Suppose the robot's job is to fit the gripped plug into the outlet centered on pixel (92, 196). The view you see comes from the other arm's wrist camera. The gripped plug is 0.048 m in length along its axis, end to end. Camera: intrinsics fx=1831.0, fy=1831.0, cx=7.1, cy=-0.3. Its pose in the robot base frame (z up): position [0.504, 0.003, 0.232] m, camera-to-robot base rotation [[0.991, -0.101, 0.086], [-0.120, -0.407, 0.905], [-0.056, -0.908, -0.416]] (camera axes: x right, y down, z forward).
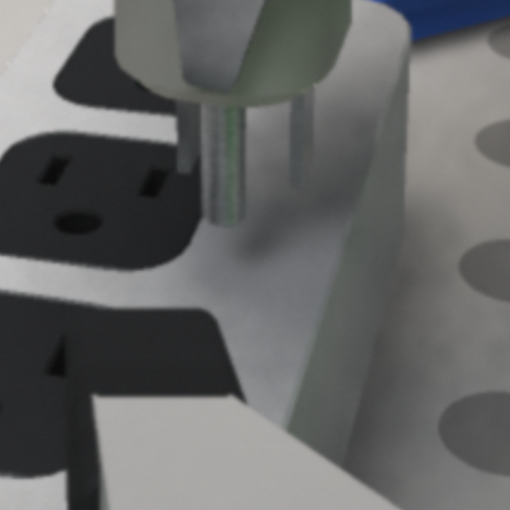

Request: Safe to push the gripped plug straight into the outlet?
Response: No. Move the gripped plug 16.4 mm left and 13.8 mm away from the camera. Then push it straight in.
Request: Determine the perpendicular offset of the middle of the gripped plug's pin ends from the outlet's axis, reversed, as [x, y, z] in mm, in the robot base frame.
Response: [-13.6, 16.6, 0.0]
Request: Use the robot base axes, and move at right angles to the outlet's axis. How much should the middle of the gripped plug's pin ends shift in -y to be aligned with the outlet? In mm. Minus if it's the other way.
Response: -16.6
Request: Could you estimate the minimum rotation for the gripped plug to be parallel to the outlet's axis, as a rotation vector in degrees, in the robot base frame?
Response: [0, 0, 0]
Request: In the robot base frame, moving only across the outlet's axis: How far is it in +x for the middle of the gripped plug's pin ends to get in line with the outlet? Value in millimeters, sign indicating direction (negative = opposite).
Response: -13.6
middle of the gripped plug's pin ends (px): (235, 191)
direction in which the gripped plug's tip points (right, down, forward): [0.05, 0.91, 0.41]
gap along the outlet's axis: 8.6 mm
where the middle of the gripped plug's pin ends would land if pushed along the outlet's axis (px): (235, 257)
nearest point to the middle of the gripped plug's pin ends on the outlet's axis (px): (89, 133)
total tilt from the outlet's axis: 1°
